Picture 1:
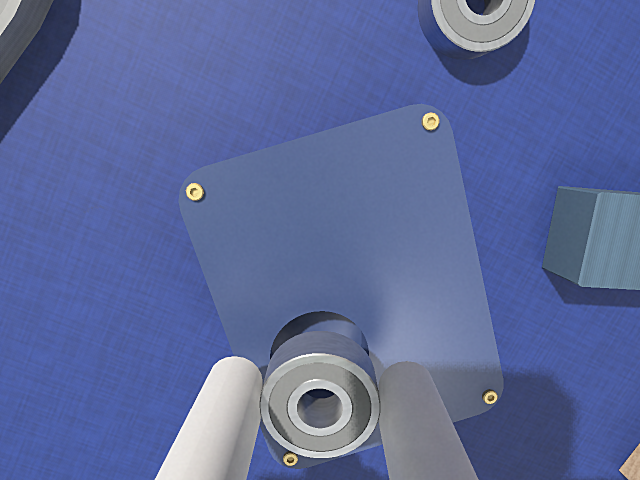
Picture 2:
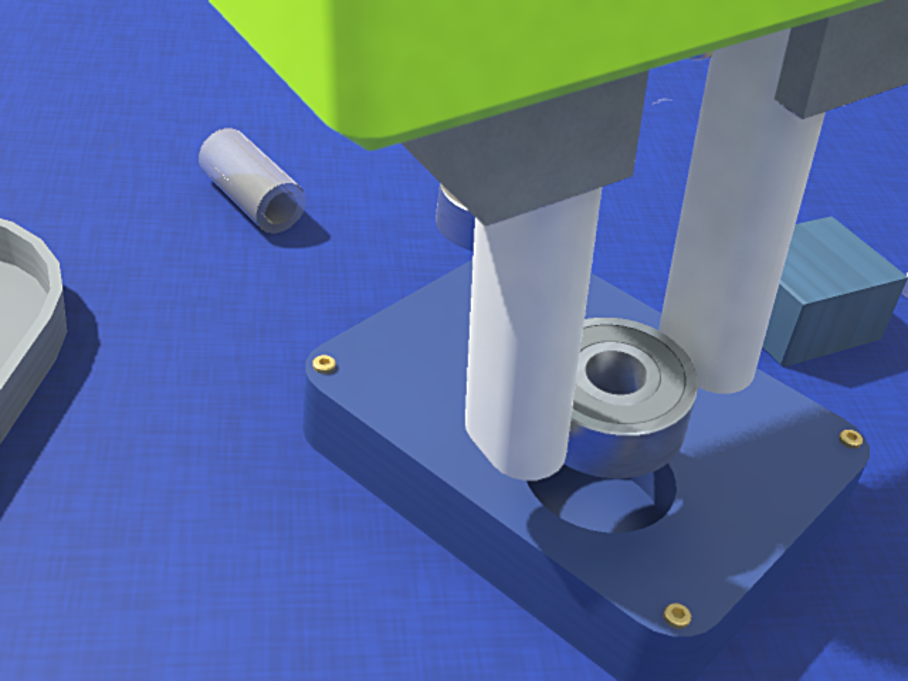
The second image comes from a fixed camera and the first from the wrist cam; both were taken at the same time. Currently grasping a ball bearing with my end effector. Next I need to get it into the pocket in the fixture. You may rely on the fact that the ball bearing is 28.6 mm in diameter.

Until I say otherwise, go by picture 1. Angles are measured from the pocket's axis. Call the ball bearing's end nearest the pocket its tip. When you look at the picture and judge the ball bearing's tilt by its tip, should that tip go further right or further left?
The tip should go further left.

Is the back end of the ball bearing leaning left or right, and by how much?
Left, 7°

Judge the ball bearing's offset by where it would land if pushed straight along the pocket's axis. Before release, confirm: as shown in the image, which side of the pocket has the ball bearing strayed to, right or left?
Left

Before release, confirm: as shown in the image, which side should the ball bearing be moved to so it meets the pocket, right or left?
Right

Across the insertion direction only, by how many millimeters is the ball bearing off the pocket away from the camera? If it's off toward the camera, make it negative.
-1 mm
